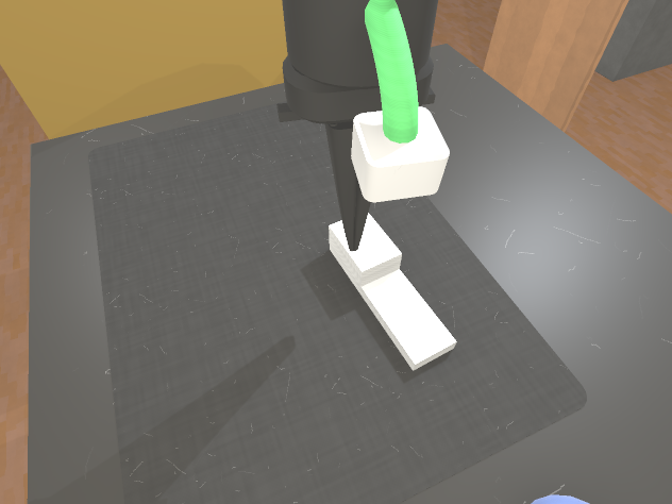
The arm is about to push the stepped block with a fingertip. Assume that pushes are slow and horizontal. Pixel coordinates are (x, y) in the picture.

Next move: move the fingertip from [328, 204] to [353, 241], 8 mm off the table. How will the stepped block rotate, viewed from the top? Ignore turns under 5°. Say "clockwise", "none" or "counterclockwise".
none
